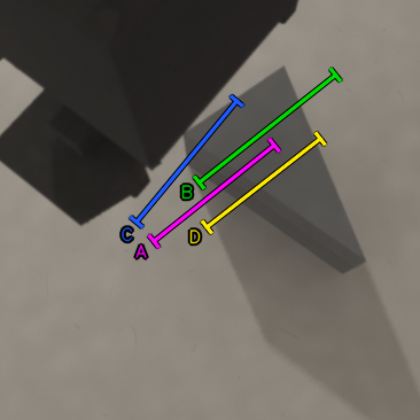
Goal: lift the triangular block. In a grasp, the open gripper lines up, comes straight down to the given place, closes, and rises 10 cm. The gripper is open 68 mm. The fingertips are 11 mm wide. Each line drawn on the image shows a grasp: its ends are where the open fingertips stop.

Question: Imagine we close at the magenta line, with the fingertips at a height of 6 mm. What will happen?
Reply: A finger hits the triangular block on the way in.
